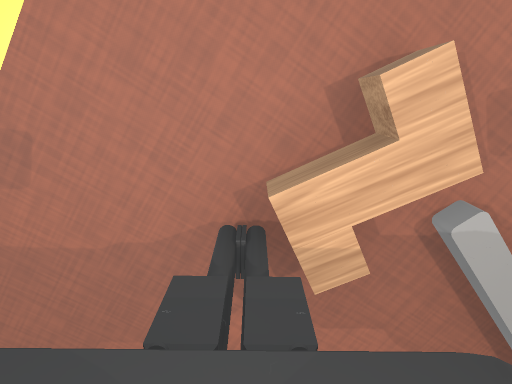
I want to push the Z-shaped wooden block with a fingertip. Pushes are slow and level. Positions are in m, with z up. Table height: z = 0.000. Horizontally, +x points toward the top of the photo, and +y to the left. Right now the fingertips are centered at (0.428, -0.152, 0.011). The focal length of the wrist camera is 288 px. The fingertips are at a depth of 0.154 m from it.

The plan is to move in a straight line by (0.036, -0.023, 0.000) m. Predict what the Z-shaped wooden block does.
It slides, and turns clockwise by about 15° (seen from above).

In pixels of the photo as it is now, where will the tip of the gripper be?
(287, 178)
